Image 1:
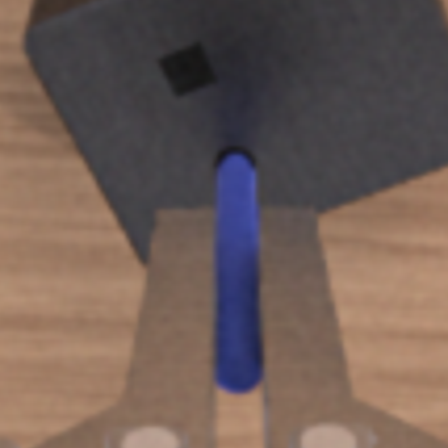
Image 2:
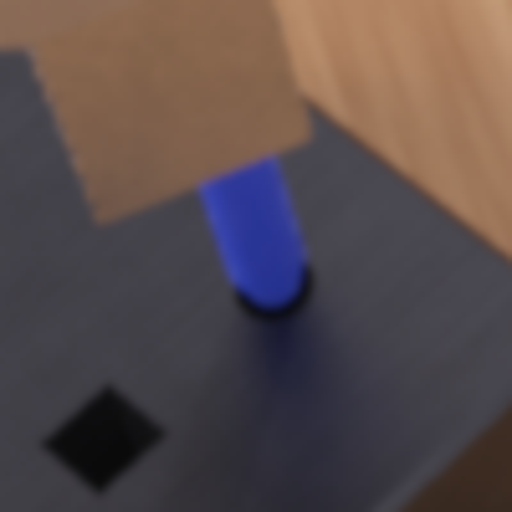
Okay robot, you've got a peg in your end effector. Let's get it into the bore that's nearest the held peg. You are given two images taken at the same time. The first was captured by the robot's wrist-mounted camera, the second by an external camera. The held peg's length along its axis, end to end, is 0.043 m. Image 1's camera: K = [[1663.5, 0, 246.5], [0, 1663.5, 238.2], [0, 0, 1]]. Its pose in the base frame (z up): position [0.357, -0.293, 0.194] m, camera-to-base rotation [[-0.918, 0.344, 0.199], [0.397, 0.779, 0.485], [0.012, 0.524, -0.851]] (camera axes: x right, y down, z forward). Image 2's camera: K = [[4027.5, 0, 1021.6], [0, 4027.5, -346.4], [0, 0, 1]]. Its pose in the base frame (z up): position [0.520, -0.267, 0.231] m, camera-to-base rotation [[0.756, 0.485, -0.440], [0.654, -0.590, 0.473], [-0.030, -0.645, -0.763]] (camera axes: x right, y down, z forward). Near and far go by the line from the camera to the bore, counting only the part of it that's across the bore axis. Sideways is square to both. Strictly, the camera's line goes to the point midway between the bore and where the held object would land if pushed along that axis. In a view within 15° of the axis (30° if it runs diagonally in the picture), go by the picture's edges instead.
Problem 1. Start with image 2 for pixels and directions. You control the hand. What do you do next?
It's lined up and straight, so push it straight in.
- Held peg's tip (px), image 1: x=235, y=165
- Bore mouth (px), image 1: x=235, y=164
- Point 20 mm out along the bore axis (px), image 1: x=236, y=253
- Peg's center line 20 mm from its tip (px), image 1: x=236, y=253
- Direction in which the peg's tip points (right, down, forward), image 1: [-0.01, -0.52, 0.85]
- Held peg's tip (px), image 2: x=274, y=283
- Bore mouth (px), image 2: x=274, y=286
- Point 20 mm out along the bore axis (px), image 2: x=215, y=103
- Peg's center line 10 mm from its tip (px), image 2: x=245, y=195
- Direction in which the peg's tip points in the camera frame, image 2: [0.03, 0.65, 0.76]
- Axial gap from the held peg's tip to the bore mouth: 0 mm
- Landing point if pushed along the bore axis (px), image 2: x=274, y=284
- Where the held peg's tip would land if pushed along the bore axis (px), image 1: x=235, y=164
